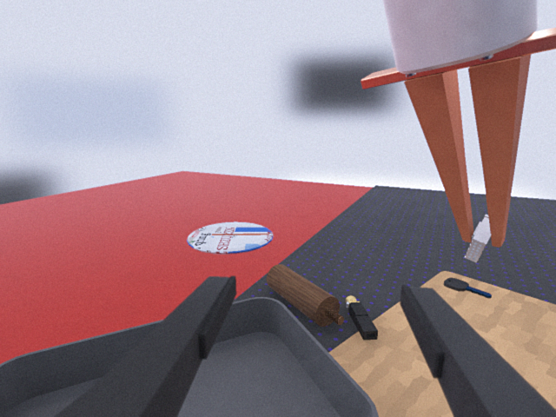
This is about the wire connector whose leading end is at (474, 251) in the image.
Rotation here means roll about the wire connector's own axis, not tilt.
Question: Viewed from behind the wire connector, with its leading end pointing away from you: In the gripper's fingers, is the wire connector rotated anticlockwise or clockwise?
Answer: Anticlockwise
